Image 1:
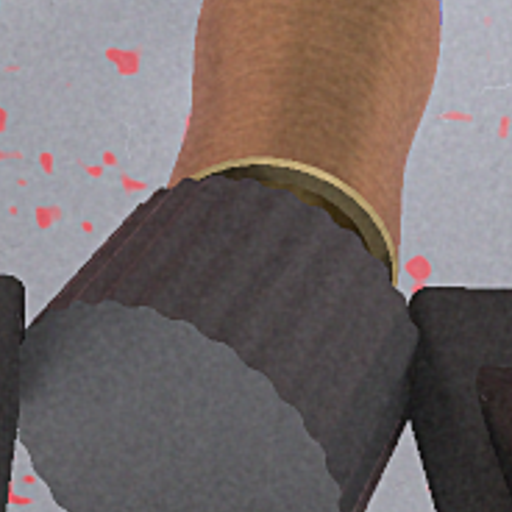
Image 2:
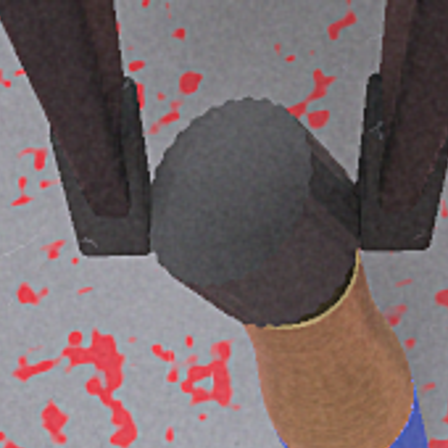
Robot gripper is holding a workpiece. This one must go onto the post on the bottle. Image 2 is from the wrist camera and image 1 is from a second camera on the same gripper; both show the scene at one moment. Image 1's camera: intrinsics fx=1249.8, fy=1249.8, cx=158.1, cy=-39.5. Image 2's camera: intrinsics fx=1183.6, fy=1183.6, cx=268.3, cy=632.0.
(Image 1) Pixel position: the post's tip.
[270, 268]
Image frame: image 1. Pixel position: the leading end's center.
[261, 320]
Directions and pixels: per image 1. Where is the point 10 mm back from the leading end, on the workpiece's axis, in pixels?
[198, 413]
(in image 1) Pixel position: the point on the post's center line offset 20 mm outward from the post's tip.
[231, 462]
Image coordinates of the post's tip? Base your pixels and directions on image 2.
[290, 264]
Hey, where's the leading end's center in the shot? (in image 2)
[281, 240]
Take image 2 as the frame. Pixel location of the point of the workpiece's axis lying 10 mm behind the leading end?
[243, 207]
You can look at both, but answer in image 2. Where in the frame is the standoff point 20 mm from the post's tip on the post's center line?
[258, 180]
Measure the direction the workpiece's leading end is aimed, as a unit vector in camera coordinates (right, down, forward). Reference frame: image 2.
[0.49, 0.13, 0.86]
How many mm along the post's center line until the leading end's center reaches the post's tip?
6 mm
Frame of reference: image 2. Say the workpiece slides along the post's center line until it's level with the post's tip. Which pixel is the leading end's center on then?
[290, 264]
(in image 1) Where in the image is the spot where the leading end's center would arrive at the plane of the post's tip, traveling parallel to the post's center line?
[271, 268]
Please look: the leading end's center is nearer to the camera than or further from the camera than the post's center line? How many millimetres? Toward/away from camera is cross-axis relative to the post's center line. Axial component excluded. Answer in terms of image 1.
0 mm
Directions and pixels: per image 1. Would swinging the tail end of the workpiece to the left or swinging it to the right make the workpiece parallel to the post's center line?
Right
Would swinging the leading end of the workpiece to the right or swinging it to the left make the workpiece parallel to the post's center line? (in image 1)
Left
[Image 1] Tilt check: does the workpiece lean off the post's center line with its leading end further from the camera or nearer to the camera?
Nearer
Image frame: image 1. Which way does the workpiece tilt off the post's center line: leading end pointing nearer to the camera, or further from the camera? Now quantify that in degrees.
Nearer, 5°
